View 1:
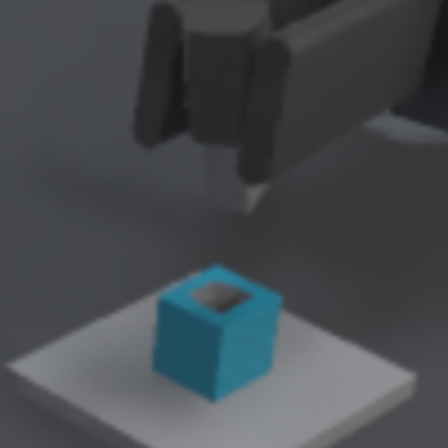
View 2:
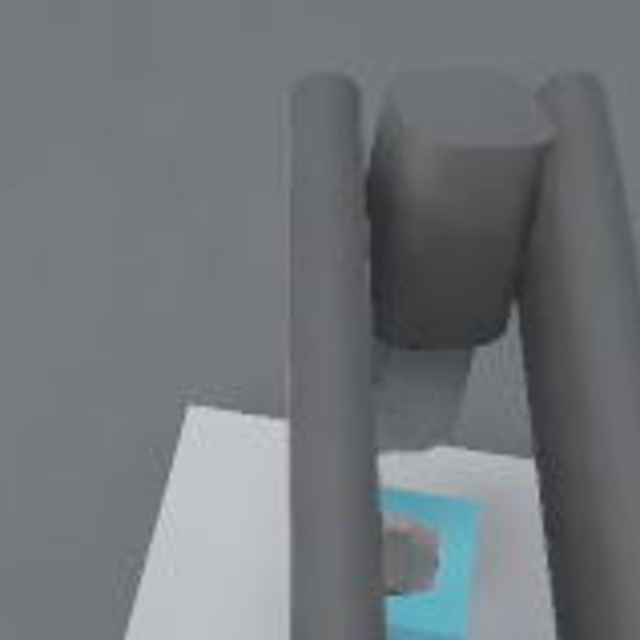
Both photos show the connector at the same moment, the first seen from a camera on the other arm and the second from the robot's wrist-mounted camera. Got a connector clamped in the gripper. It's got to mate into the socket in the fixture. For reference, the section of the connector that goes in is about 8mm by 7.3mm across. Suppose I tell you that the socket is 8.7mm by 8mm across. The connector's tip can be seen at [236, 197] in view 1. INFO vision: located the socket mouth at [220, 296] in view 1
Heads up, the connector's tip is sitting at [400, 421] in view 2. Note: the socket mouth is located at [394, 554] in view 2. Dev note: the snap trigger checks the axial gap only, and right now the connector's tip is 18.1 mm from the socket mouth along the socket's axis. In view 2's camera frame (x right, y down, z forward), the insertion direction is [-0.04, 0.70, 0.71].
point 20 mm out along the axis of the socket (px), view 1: [233, 182]
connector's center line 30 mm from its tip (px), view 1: [225, 16]
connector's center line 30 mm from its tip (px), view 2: [469, 109]
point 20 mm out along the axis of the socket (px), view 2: [416, 413]
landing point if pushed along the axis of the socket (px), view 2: [382, 547]
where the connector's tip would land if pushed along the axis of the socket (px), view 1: [223, 299]

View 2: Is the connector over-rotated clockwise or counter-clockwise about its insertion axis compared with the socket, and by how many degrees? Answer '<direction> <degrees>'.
counter-clockwise 20

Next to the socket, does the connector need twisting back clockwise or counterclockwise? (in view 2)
clockwise

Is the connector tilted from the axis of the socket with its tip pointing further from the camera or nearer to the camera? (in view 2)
nearer

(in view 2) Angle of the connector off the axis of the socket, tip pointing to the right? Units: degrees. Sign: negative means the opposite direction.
-3

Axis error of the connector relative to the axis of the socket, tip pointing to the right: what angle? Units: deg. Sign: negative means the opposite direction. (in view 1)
9

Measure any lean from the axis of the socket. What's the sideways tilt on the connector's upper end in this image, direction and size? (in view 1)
Left, 9°
